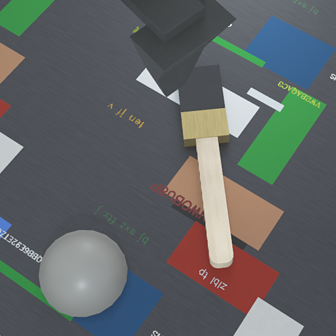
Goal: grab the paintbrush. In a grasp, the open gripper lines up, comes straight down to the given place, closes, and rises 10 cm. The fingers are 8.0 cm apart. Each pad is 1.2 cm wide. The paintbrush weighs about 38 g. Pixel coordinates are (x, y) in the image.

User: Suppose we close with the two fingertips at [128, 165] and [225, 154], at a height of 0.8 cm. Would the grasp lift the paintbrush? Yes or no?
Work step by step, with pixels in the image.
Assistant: Way in: clear.
The fingers overlap it by 0.4 cm from their tips.
Width at the pads: 1.9 cm
Once gripped, the pads press on it head-on.
Weight: about 38 g
Center of mass: [207, 145], 1.1 cm horizontally from the middle of where it's gripped
The pads can hold that.
Answer: Yes
